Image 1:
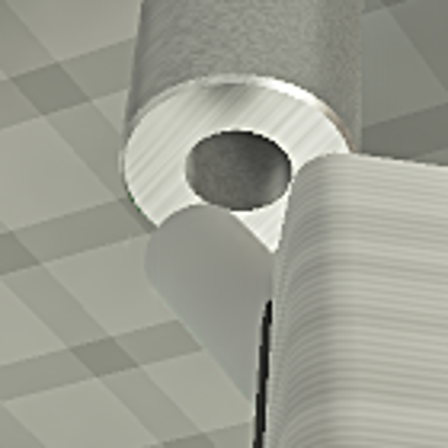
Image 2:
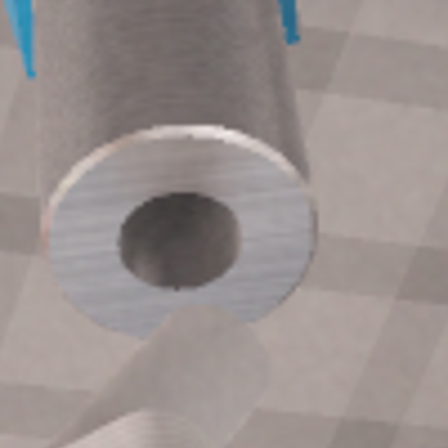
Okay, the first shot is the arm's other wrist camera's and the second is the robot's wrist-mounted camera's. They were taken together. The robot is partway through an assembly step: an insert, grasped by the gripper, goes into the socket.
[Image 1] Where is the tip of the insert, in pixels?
(196, 255)
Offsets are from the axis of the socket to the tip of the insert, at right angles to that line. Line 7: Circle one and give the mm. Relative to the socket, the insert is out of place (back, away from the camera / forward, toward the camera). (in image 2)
Back, away from the camera, 1.8 mm
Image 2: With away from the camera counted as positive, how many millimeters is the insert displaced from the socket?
1.8 mm
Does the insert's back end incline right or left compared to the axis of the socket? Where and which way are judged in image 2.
Left
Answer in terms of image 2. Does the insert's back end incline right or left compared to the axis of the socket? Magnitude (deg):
Left, 30°
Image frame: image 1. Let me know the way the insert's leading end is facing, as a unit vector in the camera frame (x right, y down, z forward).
[-0.43, -0.28, 0.86]
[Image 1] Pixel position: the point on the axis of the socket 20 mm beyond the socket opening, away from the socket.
(218, 410)
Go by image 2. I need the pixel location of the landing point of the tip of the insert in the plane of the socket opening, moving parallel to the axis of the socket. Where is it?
(203, 264)
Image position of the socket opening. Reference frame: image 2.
(180, 241)
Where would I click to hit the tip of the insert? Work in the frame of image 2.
(214, 358)
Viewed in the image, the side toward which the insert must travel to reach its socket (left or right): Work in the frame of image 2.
Left
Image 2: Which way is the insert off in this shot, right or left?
It's off to the right.
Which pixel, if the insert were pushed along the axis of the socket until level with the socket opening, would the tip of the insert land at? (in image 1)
(205, 168)
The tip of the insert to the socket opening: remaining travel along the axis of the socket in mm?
7.8 mm
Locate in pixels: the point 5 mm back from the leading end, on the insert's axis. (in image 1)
(226, 287)
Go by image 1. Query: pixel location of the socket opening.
(238, 171)
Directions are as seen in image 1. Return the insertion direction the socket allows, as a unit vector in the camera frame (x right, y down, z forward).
[0.00, -0.61, 0.79]
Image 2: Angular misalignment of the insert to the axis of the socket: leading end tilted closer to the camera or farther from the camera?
Farther
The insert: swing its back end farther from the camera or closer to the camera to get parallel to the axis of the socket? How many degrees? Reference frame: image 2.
Farther, 10°
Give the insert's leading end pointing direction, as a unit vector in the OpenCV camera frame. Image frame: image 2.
[0.52, -0.46, 0.72]
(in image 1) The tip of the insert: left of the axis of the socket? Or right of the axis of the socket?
Left
